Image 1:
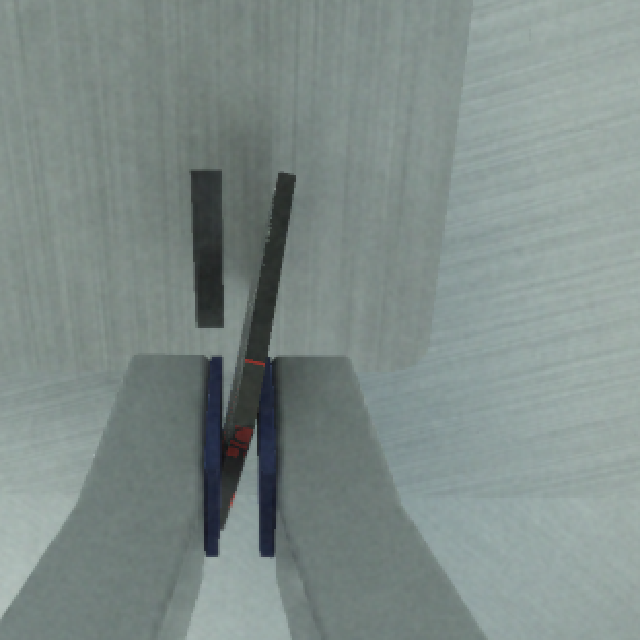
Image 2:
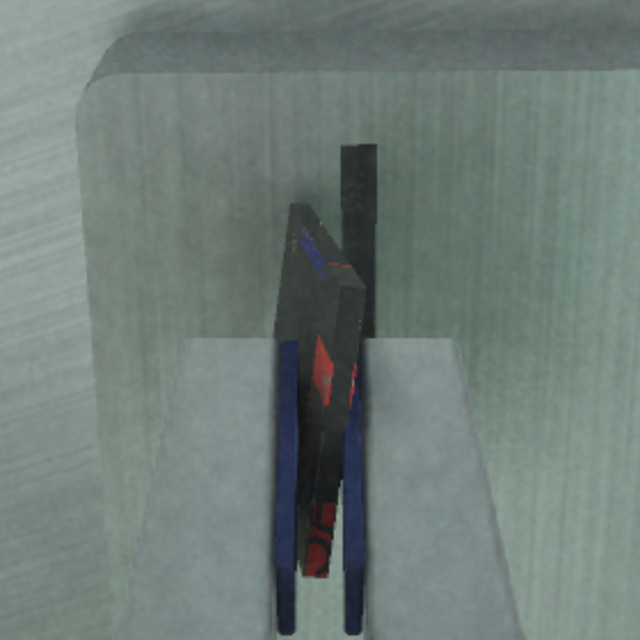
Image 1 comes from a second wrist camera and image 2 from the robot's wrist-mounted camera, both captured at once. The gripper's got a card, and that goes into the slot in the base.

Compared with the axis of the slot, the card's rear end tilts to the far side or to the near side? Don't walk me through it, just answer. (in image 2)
Near side

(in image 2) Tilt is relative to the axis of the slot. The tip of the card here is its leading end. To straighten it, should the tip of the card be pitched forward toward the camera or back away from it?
The tip should be pitched forward toward the camera.
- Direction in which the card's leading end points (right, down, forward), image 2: [-0.15, -0.08, 0.99]

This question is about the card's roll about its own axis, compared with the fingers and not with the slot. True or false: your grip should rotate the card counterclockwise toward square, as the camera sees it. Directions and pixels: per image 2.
True

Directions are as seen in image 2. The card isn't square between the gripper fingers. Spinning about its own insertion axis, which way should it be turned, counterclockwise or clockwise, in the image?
counterclockwise
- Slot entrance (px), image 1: [208, 253]
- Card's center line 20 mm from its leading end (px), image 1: [246, 379]
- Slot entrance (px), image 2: [358, 255]
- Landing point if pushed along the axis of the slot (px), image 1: [271, 220]

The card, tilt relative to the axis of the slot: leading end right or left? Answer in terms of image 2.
Left

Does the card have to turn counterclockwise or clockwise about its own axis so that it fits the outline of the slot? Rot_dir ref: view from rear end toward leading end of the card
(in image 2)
Counterclockwise

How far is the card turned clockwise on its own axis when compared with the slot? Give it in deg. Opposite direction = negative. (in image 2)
+9
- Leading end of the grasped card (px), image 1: [271, 236]
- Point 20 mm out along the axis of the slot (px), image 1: [203, 368]
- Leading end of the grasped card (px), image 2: [285, 314]
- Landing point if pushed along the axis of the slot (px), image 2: [286, 299]

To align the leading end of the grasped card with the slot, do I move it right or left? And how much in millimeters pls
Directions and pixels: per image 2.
7.8 mm right
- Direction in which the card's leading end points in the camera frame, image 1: [0.17, -0.73, 0.67]

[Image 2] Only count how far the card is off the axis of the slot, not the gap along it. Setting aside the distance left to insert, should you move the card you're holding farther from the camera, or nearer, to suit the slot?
Nearer
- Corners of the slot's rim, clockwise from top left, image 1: [190, 169], [222, 169], [224, 328], [196, 328]

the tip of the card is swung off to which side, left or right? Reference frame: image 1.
right

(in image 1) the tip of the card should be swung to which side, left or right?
left
